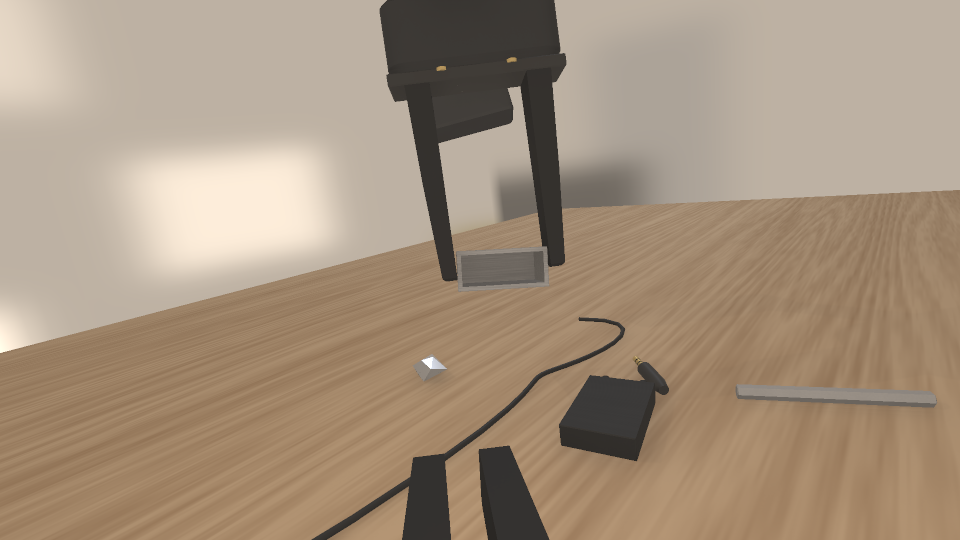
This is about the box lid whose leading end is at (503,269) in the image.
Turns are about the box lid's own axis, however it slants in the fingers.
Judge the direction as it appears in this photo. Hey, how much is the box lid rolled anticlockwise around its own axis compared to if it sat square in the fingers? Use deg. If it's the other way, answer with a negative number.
-4.8
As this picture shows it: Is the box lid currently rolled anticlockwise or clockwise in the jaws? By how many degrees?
4.8° clockwise
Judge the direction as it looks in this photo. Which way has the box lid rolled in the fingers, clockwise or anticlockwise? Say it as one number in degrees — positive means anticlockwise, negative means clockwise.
-4.8
